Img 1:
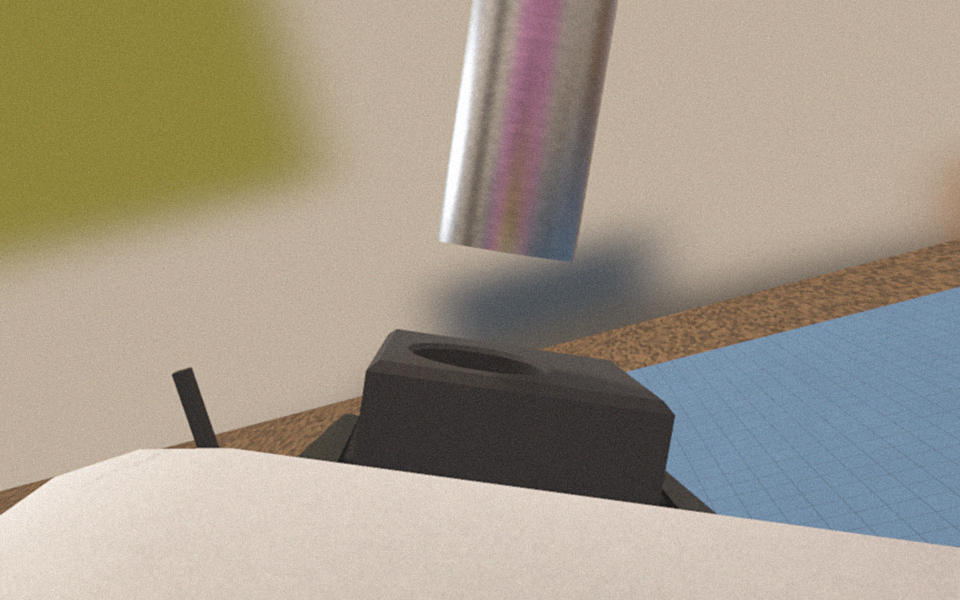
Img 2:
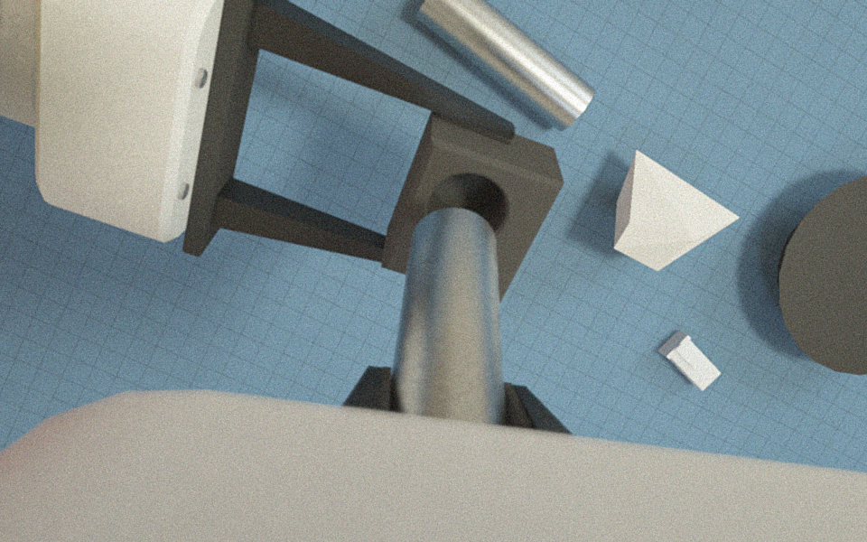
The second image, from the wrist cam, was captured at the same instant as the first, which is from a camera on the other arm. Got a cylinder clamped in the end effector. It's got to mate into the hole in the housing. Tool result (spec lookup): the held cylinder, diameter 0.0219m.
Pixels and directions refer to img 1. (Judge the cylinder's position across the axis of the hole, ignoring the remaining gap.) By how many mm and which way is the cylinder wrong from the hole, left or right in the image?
1.4 mm right
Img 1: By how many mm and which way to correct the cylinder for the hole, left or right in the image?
1.4 mm left
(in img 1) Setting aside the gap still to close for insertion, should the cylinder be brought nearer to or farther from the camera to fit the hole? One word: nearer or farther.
farther
